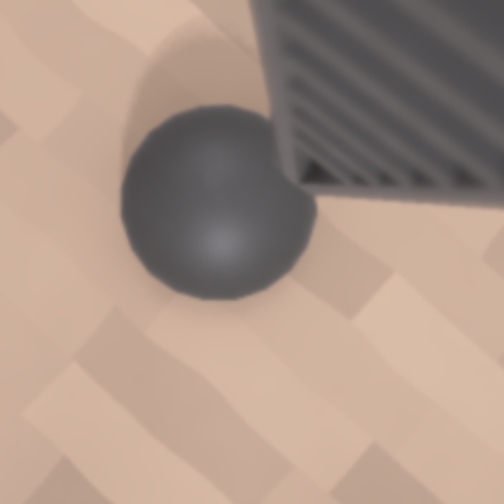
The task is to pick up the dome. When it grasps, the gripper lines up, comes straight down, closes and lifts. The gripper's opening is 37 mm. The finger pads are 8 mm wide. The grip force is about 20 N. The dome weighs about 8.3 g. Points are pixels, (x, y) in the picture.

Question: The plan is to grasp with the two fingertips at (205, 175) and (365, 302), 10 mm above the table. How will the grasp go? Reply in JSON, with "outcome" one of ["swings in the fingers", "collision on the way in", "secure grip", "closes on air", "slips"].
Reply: {"outcome": "collision on the way in"}
